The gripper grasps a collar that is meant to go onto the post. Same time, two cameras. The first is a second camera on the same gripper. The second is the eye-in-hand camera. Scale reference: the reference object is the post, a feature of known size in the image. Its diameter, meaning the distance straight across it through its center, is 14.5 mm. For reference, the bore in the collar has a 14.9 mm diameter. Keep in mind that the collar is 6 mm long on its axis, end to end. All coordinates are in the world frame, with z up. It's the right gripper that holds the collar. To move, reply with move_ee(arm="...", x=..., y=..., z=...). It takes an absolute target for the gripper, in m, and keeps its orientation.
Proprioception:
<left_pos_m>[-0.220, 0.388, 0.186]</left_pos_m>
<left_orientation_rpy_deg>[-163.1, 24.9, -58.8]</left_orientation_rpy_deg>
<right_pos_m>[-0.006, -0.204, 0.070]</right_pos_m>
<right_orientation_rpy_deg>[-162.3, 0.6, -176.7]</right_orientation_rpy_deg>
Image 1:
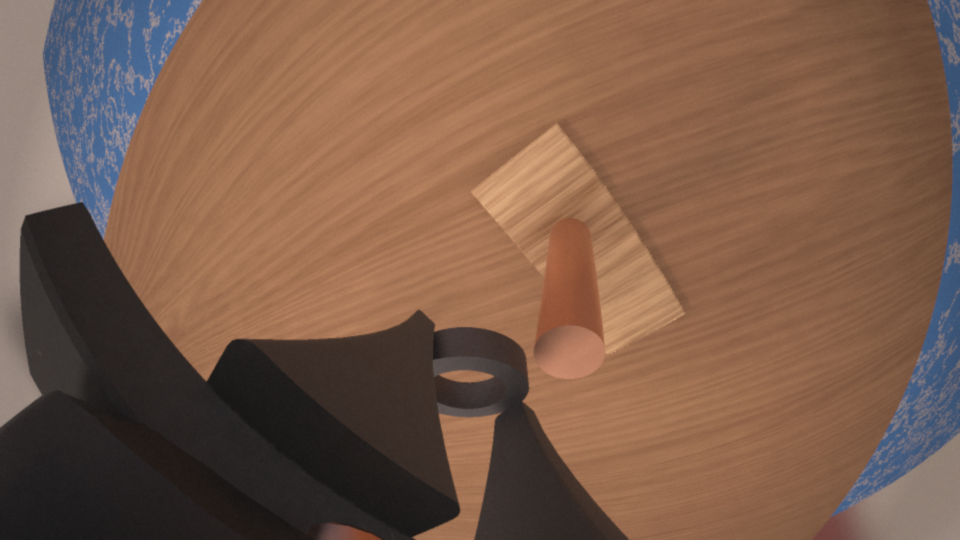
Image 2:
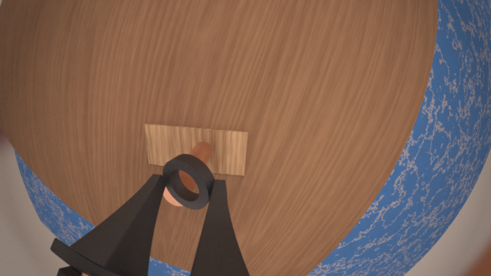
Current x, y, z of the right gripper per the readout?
[-0.006, -0.204, 0.070]

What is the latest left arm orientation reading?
[-163.1, 24.9, -58.8]

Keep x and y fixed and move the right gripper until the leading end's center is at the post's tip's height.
move_ee(arm="right", x=-0.006, y=-0.204, z=0.065)
